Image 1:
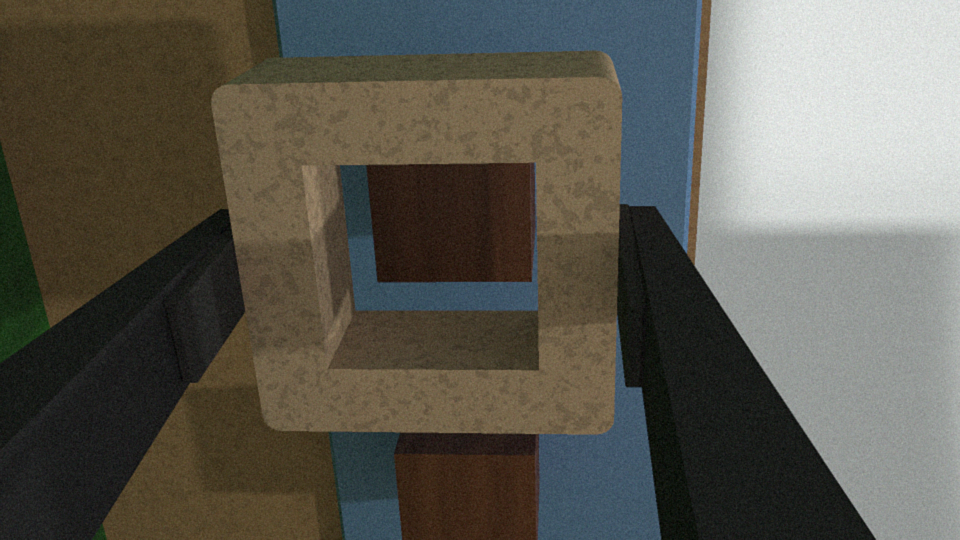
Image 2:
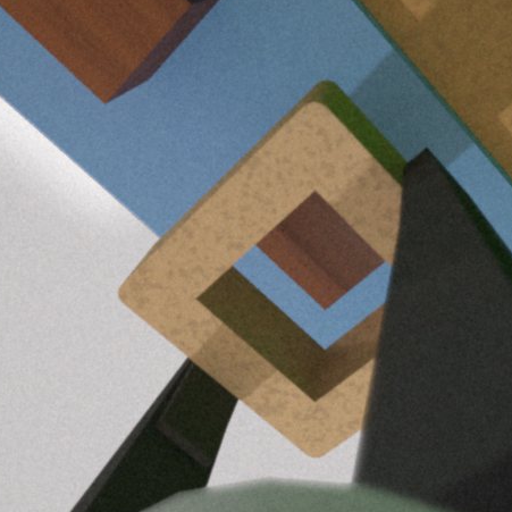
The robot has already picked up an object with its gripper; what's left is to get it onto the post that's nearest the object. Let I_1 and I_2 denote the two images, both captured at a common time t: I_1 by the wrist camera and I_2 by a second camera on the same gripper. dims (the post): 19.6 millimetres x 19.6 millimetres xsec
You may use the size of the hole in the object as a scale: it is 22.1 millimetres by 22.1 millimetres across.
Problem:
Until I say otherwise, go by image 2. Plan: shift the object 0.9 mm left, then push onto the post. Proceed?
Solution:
Yes. It's already straight, so go ahead.
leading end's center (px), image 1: (442, 222)
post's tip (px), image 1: (449, 208)
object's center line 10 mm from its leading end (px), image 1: (430, 257)
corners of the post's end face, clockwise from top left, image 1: (362, 131), (529, 128), (531, 282), (377, 282)
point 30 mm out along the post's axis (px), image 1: (411, 322)
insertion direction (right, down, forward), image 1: [0.07, -0.40, 0.91]
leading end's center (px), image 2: (325, 260)
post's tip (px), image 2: (325, 233)
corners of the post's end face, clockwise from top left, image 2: (238, 229), (326, 147), (414, 238), (325, 310)
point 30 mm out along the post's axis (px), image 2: (300, 333)
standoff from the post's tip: 7.8 mm
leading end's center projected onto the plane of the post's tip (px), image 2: (330, 239)
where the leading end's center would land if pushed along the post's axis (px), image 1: (450, 199)
